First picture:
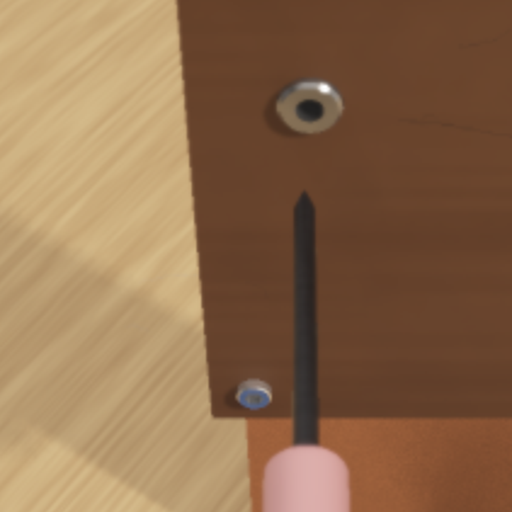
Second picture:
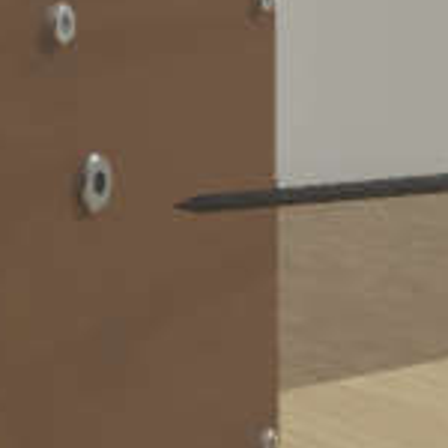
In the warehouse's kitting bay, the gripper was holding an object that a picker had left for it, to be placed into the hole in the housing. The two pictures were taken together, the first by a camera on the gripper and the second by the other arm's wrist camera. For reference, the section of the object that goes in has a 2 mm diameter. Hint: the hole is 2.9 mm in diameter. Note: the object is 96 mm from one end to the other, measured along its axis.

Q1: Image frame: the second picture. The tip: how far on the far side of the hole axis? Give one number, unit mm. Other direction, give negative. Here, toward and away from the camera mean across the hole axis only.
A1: -0.1
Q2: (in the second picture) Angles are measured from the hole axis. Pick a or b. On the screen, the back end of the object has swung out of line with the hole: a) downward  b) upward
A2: b
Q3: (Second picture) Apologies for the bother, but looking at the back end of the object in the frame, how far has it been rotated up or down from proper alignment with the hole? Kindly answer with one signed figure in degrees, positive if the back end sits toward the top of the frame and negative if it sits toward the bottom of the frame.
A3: +8°
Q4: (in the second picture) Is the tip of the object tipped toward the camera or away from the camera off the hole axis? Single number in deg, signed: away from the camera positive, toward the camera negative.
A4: 1
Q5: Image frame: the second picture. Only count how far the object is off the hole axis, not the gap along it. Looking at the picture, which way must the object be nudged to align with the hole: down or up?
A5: Up
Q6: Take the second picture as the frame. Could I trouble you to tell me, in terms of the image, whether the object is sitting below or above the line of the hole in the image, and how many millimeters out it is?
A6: Below, 2.0 mm
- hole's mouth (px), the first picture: (309, 110)
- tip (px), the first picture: (304, 191)
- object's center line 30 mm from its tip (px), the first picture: (305, 411)
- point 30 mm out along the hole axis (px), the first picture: (308, 340)
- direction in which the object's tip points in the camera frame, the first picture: [0.00, -0.66, 0.75]
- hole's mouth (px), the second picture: (99, 183)
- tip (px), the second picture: (174, 206)
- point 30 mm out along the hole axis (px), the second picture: (349, 200)
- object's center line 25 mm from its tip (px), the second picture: (388, 188)
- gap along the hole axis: 9.7 mm
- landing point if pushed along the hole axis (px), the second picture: (97, 200)
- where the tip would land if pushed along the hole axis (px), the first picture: (305, 126)
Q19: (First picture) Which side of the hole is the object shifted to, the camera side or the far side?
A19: The far side, 2.0 mm.
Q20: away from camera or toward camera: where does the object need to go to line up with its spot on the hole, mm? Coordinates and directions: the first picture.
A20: toward camera, 2.0 mm
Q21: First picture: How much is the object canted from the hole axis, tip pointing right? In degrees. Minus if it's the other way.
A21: -1
